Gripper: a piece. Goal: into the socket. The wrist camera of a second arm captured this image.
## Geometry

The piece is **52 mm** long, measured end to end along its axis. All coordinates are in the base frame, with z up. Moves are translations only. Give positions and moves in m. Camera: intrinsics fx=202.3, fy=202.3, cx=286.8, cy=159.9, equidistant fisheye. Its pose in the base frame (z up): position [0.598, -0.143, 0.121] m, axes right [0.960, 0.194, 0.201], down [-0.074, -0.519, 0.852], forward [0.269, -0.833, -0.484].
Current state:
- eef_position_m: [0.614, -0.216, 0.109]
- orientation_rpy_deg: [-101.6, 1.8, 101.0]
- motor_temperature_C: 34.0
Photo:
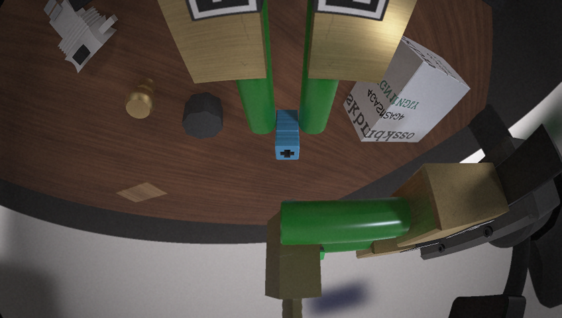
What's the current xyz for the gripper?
[0.614, -0.216, 0.109]

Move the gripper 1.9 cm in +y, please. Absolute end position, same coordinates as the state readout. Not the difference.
[0.614, -0.197, 0.109]
